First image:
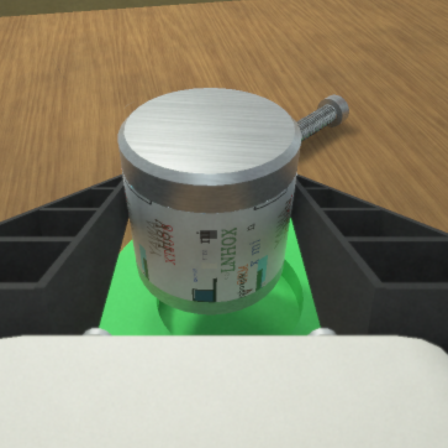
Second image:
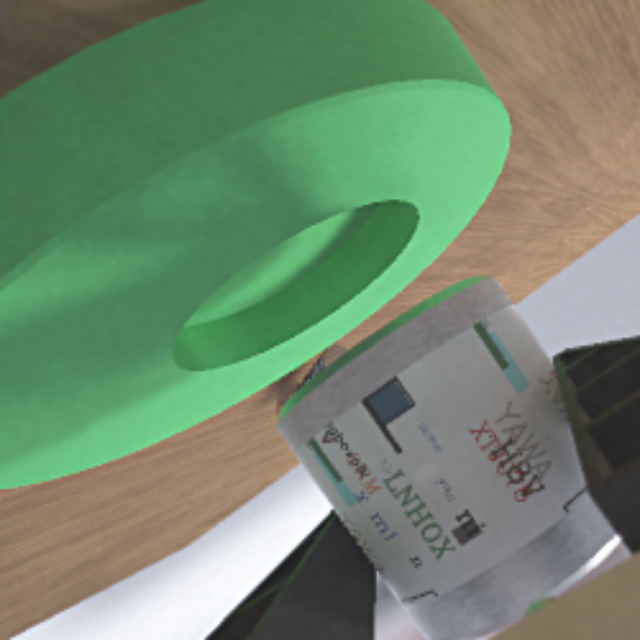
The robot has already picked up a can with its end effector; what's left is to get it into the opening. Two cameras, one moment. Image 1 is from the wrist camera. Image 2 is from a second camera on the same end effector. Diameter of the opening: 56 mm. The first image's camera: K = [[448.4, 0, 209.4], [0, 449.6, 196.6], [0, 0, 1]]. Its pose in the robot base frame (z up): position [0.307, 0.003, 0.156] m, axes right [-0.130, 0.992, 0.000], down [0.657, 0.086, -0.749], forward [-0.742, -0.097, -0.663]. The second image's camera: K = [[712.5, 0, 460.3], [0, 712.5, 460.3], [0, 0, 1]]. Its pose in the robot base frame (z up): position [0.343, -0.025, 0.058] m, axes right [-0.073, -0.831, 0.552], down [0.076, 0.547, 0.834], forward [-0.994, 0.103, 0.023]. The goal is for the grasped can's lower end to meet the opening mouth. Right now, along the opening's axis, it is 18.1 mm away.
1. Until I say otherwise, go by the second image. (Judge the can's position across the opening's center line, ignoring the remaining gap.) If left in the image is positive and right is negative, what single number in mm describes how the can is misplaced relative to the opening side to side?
-7.2 mm
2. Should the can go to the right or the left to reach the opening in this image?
The left
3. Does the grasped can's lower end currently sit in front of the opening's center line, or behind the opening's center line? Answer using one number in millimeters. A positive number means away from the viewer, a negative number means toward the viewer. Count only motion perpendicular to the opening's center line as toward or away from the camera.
-1.4
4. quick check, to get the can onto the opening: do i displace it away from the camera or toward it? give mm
away from the camera, 1.4 mm
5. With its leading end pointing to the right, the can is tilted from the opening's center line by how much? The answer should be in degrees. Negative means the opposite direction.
-1
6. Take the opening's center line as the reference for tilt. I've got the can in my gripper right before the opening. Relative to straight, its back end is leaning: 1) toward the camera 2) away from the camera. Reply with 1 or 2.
2
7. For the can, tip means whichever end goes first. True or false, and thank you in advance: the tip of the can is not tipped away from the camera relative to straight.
True
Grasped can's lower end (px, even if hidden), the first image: (210, 258)
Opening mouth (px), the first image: (229, 290)
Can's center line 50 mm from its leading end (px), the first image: (209, 136)
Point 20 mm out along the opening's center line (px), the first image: (230, 255)
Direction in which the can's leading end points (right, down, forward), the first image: [0.00, 0.78, 0.62]
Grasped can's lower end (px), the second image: (382, 347)
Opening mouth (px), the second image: (301, 291)
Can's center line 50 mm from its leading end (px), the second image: (523, 553)
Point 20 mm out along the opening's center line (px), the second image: (357, 376)
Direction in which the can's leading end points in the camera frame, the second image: [-0.56, -0.82, -0.08]
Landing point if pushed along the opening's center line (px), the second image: (331, 270)
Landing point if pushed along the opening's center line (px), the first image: (210, 289)
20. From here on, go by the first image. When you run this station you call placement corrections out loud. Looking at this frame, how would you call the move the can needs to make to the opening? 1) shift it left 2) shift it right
2
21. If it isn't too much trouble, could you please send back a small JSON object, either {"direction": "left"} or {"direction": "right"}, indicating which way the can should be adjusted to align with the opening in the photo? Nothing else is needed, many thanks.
{"direction": "right"}
